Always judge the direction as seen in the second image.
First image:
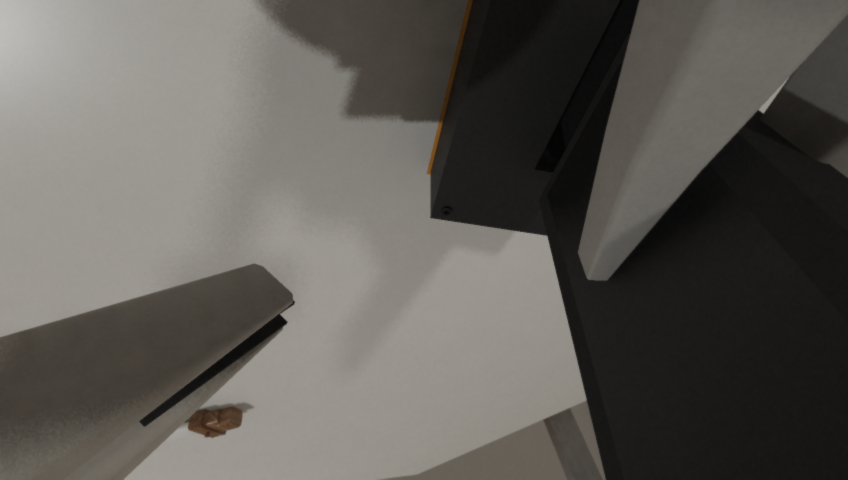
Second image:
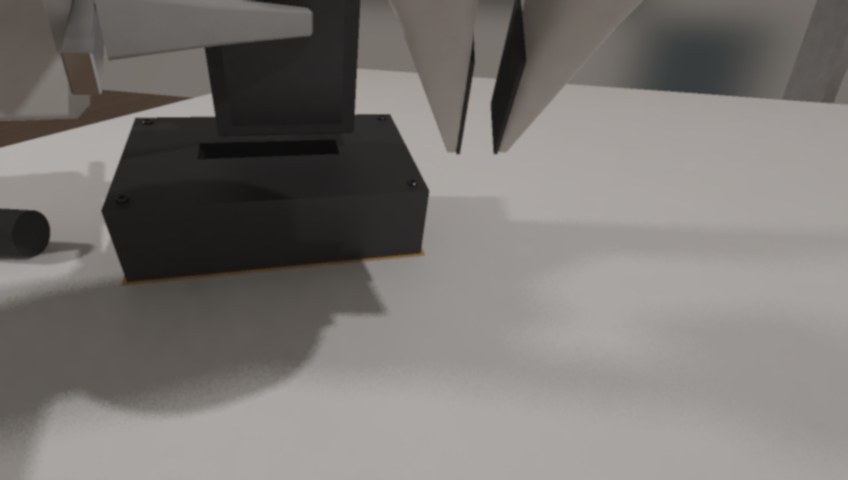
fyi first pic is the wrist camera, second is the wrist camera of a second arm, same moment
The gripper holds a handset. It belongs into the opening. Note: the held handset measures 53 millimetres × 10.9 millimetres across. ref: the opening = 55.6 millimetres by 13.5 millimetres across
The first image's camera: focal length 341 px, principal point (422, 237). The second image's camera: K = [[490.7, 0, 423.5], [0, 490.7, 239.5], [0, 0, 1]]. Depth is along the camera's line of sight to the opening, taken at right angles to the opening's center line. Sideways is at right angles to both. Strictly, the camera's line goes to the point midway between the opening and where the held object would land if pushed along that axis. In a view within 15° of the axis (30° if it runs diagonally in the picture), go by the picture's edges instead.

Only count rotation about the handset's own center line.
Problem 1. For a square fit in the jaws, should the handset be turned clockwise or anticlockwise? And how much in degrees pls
8.1° anticlockwise
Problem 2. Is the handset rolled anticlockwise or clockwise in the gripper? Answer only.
Clockwise
